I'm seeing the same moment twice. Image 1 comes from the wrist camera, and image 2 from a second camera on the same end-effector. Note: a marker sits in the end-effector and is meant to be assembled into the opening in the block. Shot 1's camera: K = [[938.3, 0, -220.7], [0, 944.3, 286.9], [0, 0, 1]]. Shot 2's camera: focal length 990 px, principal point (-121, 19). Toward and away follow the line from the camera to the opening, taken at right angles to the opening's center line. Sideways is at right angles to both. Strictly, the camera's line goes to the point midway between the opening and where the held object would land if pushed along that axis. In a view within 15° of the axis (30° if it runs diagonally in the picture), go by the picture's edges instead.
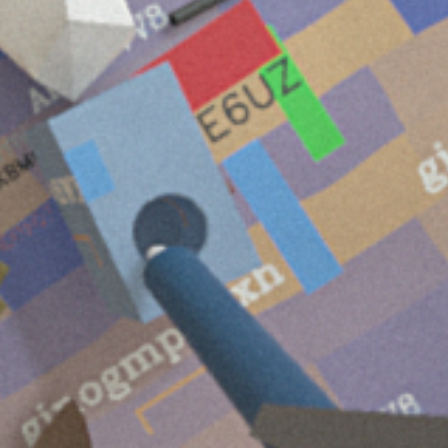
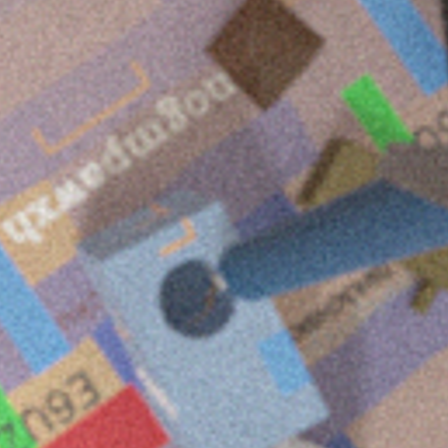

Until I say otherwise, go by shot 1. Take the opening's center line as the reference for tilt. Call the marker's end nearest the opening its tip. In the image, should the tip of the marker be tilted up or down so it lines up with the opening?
down

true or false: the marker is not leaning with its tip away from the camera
false

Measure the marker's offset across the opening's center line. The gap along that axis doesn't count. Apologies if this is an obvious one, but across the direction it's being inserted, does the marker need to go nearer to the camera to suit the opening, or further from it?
further

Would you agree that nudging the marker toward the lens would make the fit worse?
Yes

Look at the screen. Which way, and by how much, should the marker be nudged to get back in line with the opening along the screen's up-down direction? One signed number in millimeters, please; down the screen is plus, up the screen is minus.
-5 mm
